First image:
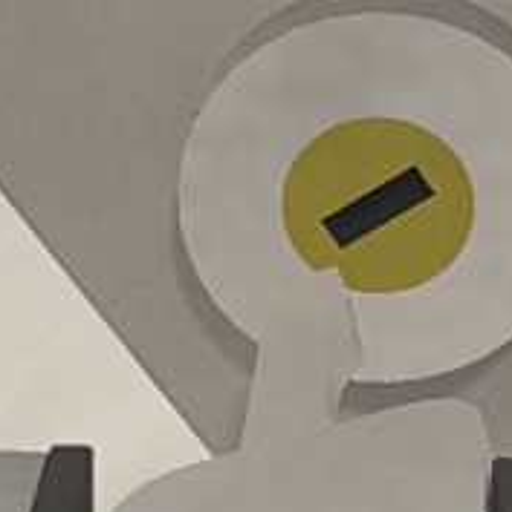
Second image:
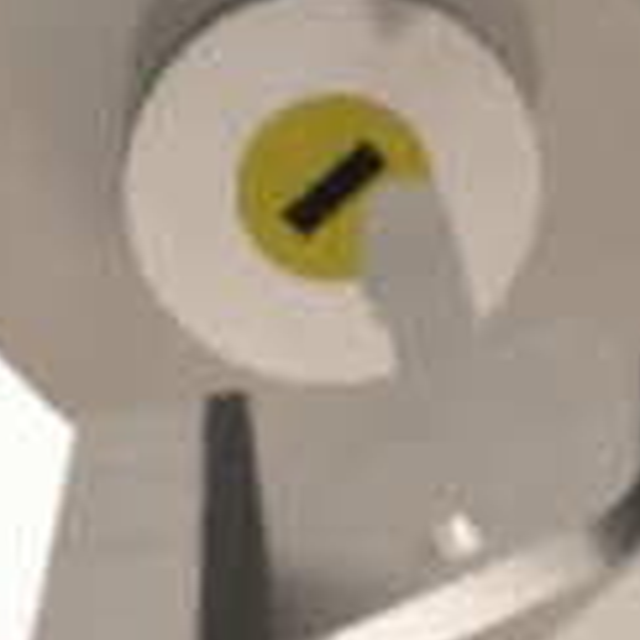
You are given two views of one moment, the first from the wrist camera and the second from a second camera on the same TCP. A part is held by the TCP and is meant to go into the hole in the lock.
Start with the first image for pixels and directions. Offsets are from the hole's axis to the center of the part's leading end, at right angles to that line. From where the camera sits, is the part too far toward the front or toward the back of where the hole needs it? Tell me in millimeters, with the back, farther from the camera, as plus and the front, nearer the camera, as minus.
+1.8 mm
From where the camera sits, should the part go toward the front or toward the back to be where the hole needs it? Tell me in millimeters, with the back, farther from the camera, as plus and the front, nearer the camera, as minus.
-1.8 mm
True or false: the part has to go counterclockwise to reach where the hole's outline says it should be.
True.
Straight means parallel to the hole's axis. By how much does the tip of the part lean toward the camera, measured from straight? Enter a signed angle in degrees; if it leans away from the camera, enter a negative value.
-7°
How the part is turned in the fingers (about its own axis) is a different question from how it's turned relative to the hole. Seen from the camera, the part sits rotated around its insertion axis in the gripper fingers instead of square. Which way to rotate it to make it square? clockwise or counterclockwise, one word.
clockwise
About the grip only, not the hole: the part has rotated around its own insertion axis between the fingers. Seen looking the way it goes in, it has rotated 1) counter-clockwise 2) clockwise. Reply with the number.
1
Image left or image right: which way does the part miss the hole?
Image left
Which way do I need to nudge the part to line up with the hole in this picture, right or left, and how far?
Right, 2.7 mm
